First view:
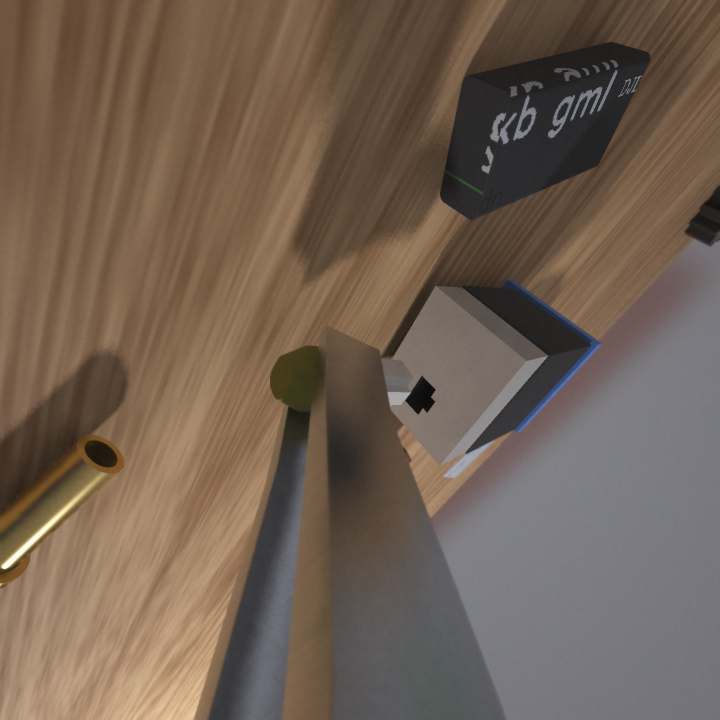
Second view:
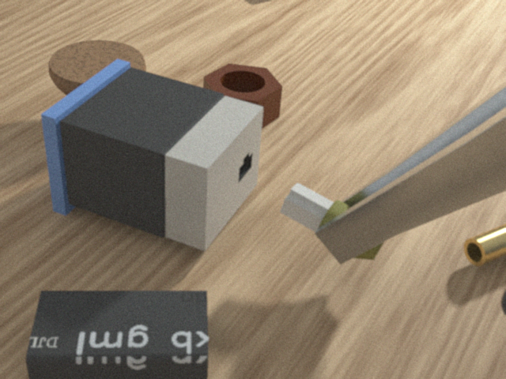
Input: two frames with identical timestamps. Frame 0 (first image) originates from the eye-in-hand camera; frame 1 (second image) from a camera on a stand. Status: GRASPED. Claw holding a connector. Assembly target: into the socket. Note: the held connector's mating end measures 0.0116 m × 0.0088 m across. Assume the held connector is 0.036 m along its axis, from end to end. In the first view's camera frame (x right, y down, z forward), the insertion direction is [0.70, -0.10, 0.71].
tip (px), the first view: (397, 383)
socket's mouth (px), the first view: (419, 395)
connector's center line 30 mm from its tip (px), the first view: (304, 378)
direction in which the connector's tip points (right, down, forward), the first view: [0.77, 0.08, 0.64]
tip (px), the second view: (289, 197)
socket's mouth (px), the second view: (245, 167)
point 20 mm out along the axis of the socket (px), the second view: (294, 183)
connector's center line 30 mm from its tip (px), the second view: (364, 238)
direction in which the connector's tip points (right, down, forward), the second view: [-0.85, -0.47, 0.23]
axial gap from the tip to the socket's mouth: 22.3 mm
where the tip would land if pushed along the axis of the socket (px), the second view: (232, 179)
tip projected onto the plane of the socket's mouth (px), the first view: (441, 374)
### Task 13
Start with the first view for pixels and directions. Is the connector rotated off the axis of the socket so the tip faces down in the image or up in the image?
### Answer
down
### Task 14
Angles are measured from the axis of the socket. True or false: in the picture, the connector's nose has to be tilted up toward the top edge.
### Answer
True
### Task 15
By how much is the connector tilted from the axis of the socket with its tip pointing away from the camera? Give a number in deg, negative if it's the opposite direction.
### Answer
-2.7
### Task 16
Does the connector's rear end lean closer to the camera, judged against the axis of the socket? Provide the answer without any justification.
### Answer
no
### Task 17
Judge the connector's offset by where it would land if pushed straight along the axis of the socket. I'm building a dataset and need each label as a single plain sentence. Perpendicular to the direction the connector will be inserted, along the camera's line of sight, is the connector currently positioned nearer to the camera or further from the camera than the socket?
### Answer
It is positioned nearer to the camera.
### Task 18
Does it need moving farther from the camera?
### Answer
Yes.
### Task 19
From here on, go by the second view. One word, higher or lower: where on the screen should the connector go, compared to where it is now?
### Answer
higher
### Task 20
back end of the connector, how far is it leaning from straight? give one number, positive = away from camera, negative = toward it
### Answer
+3.2°
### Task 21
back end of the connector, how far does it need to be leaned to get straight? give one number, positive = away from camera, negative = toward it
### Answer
-3.2°
